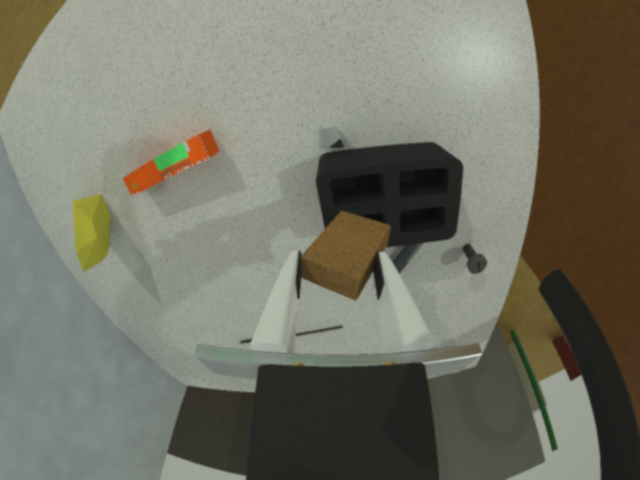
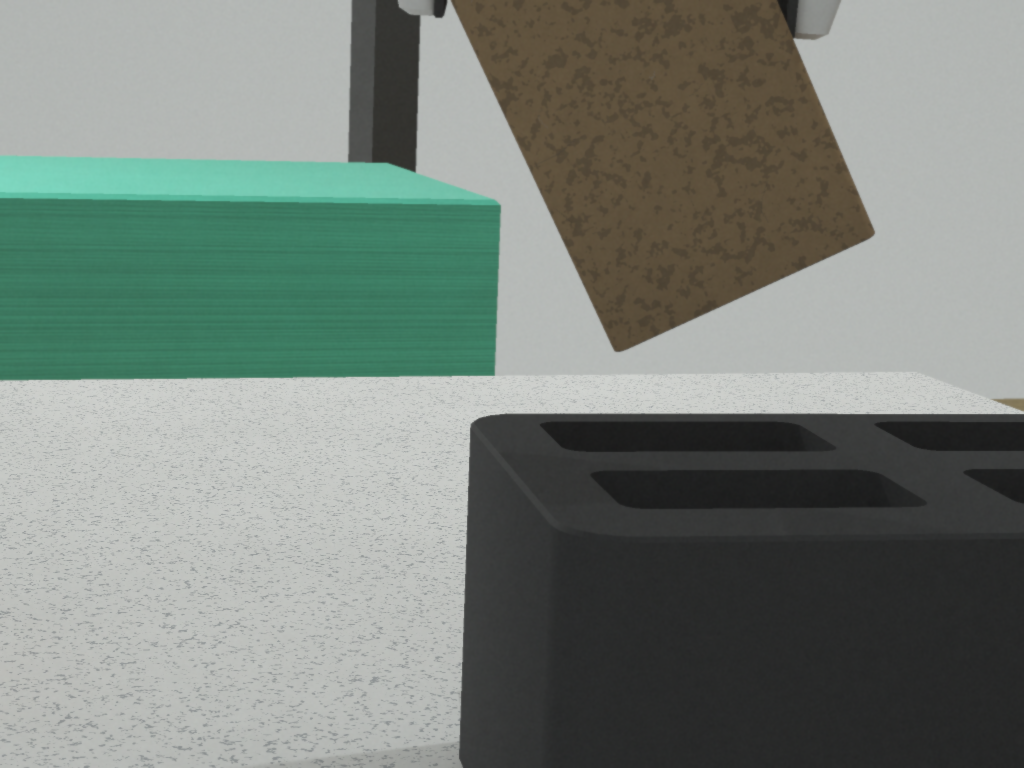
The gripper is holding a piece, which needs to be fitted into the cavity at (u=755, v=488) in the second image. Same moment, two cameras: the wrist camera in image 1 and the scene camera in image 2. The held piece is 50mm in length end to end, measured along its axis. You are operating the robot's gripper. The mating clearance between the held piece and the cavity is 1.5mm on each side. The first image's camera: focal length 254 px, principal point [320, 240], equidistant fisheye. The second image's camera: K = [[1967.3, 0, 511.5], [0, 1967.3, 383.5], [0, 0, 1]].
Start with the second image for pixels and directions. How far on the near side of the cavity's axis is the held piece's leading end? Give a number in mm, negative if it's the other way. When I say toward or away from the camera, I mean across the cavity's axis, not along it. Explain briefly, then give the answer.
The second image: leading end at [736, 281], cavity at [755, 488]
The first image: leading end at [363, 228], cavity at [361, 226]
Let g be the gap along the axis, d the offset away from the second image's camera, and s the offset to the right in the second image
s ≈ -3.8 mm
In the second image it looks 25.8 mm out along the axis: 0.98 g + 0.22 d = 25.8
In the first image it looks 1.3 mm out along the axis: 0.54 g - 0.78 d + 0.31 s = 1.3
Solving: g = 23.4 mm, d = 13.0 mm
Answer: -13.0
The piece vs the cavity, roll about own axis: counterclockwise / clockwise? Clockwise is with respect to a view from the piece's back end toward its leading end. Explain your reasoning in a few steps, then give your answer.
Across its leading end, its midline runs from [610, 338] to [864, 222]
Matched to the cavity, that would run from [614, 343] to [857, 219]
So it's rolled about 10° clockwise
Answer: clockwise
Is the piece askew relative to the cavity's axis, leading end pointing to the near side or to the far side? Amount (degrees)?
far side, 9°
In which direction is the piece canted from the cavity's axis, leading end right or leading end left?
right
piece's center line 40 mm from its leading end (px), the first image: [336, 267]
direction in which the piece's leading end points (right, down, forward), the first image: [0.50, -0.56, 0.66]
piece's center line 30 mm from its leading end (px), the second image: [639, 63]
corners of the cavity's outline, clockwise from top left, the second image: [584, 470], [873, 469], [935, 506], [624, 509]
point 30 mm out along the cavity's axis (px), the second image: [770, 241]
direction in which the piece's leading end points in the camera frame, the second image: [0.42, 0.87, 0.24]
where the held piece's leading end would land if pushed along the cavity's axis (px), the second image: [726, 463]
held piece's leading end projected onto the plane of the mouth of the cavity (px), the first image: [360, 211]
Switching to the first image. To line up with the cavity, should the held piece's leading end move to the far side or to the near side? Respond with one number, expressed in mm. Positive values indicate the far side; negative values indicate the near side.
+13.6
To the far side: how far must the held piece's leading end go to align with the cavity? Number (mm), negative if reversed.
+13.6
